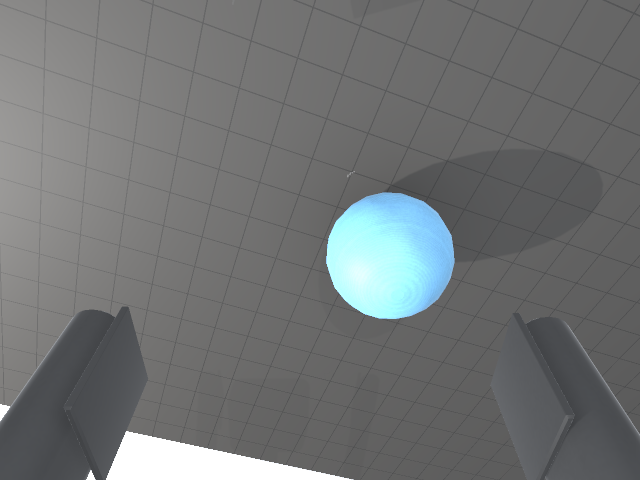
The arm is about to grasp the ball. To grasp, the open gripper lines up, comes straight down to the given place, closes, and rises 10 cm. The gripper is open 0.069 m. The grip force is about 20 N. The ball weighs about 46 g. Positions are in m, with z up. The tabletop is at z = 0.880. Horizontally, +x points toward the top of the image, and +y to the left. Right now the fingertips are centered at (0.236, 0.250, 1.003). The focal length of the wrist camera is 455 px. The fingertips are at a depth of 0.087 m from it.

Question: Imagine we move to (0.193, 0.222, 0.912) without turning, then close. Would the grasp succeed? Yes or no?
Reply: Yes

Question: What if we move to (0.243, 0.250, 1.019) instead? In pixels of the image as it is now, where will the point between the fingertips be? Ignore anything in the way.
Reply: (318, 395)

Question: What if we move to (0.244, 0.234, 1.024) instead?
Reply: (429, 417)

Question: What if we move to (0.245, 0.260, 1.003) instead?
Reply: (263, 312)

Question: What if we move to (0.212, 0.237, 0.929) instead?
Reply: (357, 246)

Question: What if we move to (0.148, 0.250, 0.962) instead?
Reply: (321, 440)

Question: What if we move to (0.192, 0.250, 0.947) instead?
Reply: (321, 321)

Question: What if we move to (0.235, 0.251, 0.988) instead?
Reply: (316, 301)
